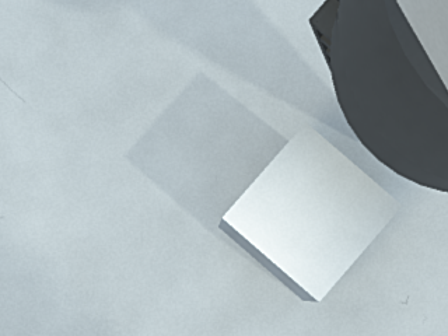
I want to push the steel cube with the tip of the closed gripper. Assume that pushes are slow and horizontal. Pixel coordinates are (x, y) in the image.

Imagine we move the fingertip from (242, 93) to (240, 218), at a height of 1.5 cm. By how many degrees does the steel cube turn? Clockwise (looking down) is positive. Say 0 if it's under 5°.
-22
